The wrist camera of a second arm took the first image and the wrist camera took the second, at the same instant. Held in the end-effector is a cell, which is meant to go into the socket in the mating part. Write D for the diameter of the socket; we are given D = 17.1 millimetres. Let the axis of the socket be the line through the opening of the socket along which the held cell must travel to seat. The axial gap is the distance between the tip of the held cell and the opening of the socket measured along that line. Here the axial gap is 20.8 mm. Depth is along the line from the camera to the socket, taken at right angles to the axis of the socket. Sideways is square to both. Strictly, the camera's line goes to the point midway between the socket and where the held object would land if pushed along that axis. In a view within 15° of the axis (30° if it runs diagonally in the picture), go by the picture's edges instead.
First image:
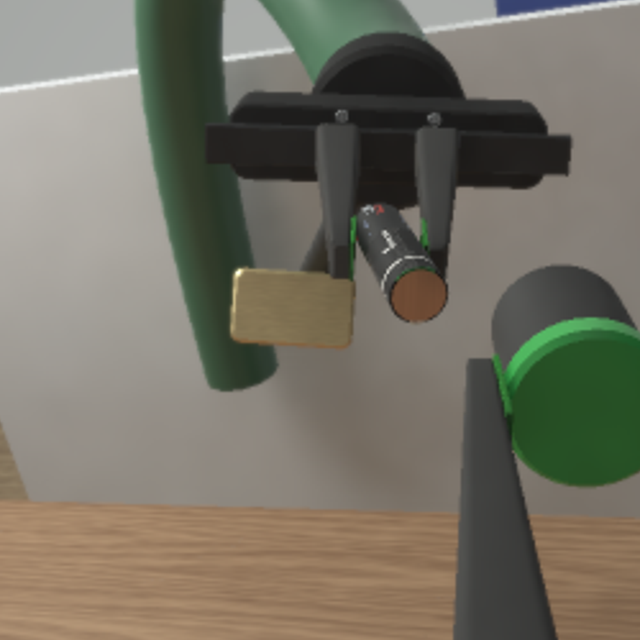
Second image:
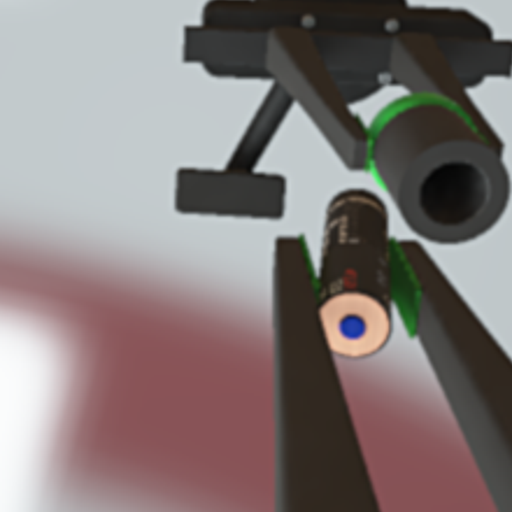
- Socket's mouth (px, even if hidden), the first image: (558, 327)
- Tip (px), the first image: (419, 296)
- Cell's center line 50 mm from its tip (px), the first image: (379, 227)
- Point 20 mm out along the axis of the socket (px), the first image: (544, 293)
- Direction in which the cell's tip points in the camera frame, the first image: [0.18, 0.34, -0.92]
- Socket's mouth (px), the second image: (454, 193)
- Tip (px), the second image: (356, 215)
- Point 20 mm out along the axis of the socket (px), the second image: (478, 226)
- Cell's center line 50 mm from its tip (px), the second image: (352, 325)
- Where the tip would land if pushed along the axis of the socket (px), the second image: (341, 182)
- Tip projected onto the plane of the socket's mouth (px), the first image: (422, 331)
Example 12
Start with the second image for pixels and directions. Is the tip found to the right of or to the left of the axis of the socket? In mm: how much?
Left, 22.6 mm
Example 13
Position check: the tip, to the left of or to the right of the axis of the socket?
Left
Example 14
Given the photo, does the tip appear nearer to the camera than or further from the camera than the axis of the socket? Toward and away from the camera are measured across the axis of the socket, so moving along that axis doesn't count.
Nearer
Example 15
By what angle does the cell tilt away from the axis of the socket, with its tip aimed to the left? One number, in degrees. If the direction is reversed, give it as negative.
-10
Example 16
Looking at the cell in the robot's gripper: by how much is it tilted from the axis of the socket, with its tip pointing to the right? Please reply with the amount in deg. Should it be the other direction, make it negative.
+10
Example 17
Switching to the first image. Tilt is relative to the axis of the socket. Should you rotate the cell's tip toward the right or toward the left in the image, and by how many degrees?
Toward the left, 10°
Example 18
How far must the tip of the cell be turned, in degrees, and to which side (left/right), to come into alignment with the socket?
10 degrees, left
